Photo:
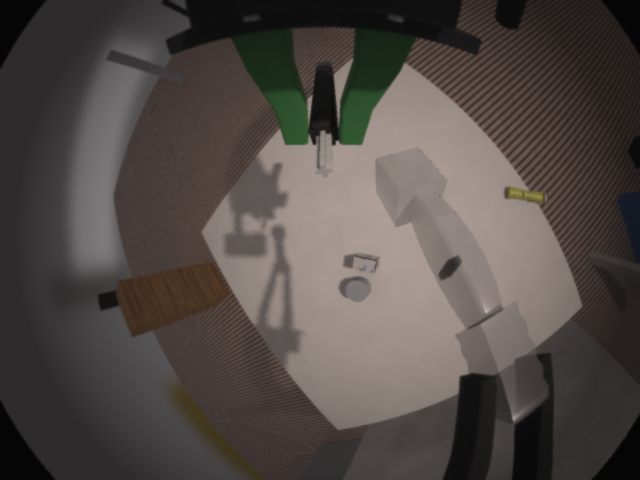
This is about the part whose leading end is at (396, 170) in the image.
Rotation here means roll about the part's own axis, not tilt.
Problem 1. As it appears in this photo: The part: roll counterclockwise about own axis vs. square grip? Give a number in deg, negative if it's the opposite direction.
3
